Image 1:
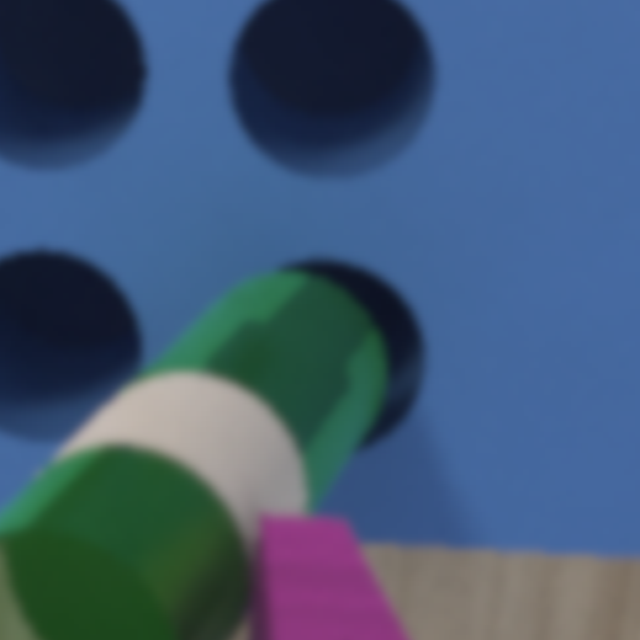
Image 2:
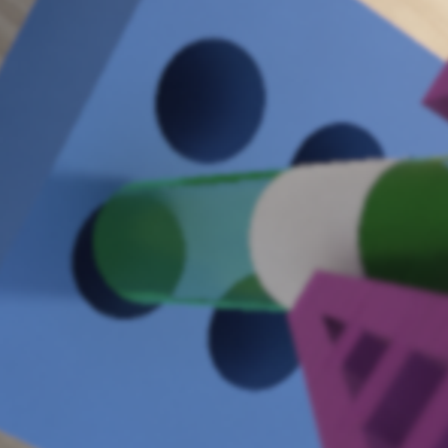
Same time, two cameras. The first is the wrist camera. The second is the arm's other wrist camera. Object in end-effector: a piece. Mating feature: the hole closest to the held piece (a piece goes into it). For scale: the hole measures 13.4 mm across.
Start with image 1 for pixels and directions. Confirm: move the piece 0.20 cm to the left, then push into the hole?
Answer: Not yet. That move goes the wrong way. Tilt the piece's back end 11° to the right, pivoting on its tip. Shift the piece 0.20 cm to the right. Then push it straight in.
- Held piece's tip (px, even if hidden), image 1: x=292, y=363
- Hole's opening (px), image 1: x=323, y=358
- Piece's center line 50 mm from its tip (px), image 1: x=89, y=611
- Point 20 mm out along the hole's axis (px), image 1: x=323, y=444
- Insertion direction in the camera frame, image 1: [0.16, -0.16, 0.97]
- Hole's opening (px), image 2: x=129, y=257
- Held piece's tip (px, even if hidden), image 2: x=142, y=241
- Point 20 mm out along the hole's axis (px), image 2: x=220, y=293
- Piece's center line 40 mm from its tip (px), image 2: x=395, y=238
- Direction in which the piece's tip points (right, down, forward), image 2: [-0.46, 0.01, 0.89]
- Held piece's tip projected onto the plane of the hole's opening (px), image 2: x=137, y=239
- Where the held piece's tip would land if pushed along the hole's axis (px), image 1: x=292, y=359
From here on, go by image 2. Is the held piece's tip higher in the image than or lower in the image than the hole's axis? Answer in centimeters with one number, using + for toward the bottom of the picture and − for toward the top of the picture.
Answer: -0.20
